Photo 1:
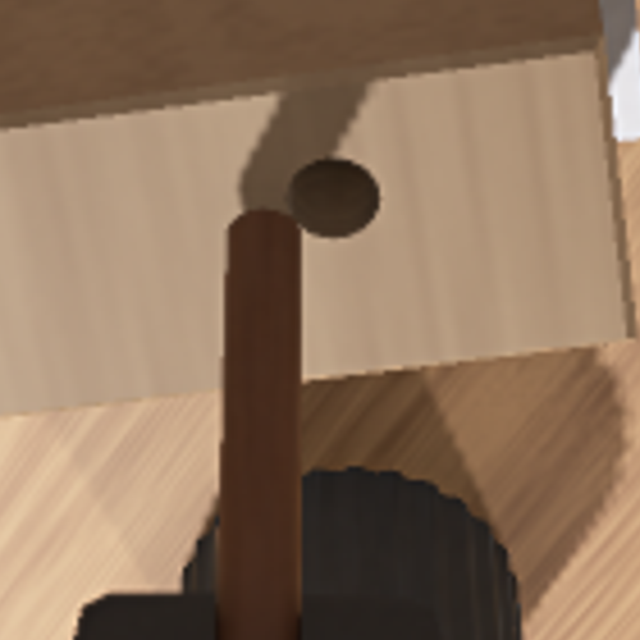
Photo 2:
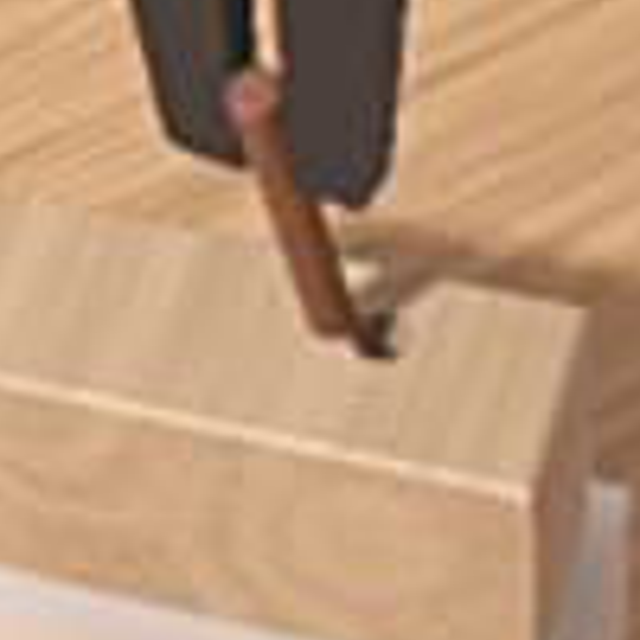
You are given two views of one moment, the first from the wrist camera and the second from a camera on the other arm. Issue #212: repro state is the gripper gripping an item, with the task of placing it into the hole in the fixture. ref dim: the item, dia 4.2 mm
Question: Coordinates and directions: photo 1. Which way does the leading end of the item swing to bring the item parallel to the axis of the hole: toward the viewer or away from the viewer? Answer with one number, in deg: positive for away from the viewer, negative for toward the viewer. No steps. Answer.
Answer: 14

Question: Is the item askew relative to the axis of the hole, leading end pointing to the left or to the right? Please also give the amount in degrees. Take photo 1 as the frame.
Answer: 0°

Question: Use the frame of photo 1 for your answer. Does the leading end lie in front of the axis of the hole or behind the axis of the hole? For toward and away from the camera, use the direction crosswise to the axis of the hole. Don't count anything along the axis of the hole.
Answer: Behind

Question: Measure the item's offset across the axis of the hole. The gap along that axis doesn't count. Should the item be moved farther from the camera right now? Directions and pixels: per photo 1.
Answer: No
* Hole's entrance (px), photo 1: (333, 198)
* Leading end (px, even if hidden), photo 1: (264, 228)
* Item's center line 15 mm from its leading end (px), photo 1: (261, 432)
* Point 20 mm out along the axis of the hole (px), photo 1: (336, 400)
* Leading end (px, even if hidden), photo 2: (333, 320)
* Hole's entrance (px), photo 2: (381, 337)
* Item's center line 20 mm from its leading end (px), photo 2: (294, 208)
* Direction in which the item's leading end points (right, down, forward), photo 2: [0.18, 0.48, 0.86]
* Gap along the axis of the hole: 1.5 mm
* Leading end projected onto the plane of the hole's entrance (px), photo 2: (333, 332)
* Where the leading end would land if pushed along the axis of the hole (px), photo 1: (264, 214)

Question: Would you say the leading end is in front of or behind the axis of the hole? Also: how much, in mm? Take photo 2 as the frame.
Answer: 0.9 mm behind

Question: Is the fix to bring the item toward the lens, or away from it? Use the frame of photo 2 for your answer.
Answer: Toward the lens, 0.9 mm.

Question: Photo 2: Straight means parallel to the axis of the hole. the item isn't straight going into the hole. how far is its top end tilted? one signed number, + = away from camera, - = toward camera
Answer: -12°

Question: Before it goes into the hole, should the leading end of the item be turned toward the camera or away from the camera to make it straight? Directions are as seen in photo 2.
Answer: toward
